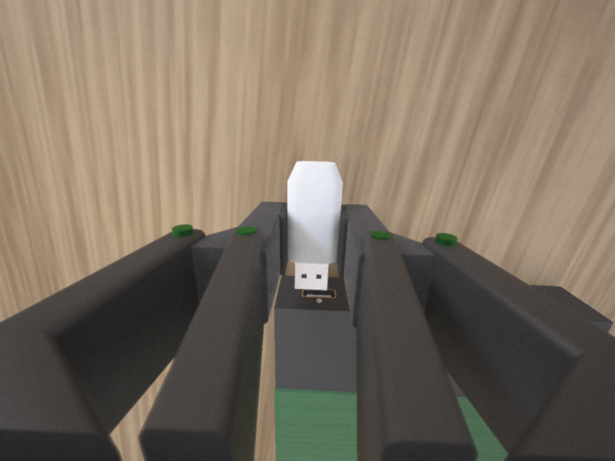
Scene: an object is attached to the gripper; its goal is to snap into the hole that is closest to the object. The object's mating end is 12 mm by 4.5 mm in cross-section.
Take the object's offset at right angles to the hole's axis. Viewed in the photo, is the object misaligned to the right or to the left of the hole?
Left
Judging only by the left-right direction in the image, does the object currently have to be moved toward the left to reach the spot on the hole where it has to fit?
No
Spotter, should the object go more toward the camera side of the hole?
No
